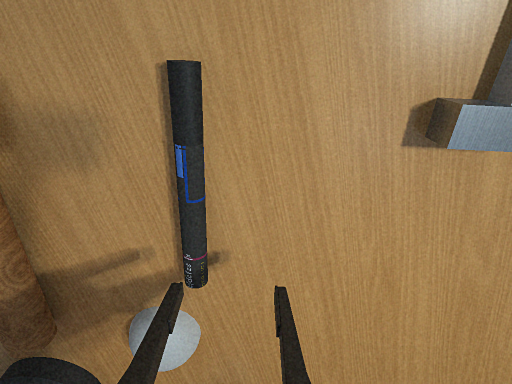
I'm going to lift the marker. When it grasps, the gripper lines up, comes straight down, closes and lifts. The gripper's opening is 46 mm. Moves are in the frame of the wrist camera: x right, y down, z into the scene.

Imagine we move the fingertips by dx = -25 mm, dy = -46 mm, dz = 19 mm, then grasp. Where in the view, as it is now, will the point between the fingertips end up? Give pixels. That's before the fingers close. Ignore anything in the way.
[188, 198]

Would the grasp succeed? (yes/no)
no
